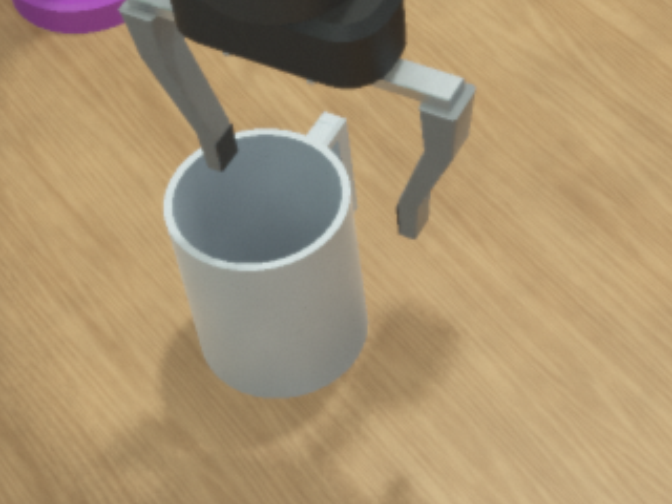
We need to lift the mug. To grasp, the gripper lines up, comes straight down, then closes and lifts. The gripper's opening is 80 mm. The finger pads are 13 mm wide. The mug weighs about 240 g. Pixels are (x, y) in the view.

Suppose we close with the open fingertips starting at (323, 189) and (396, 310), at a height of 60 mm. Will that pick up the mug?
No.
